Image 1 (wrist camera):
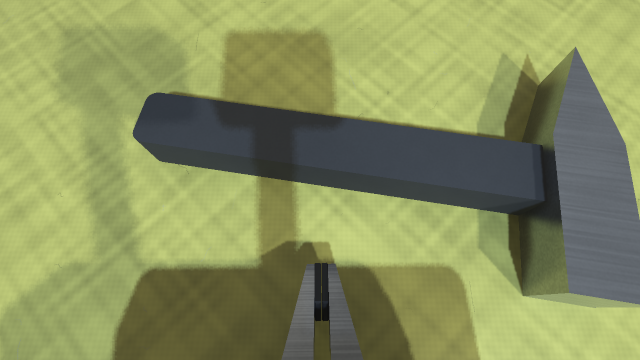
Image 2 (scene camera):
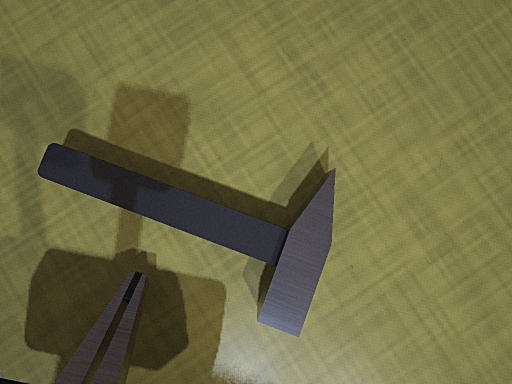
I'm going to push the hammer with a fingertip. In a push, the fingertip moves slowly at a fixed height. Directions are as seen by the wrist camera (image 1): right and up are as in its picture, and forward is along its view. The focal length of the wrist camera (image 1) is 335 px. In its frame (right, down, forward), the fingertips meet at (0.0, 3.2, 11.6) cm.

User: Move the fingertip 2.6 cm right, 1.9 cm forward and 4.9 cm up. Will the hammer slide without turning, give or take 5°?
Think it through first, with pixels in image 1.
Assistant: The push goes from (321, 271) to (385, 138).
In image 1, it goes mostly up.
The center of mass is at (545, 187).
The push's line passes left of the center of mass.
Pushing up, left of the center of mass, turns it clockwise.
Answer: No.

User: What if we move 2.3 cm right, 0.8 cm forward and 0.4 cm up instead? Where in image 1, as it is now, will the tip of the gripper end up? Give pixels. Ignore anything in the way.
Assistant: (382, 255)

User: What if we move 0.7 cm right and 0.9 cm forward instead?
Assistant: (340, 265)

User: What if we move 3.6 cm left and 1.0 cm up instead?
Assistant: (218, 242)
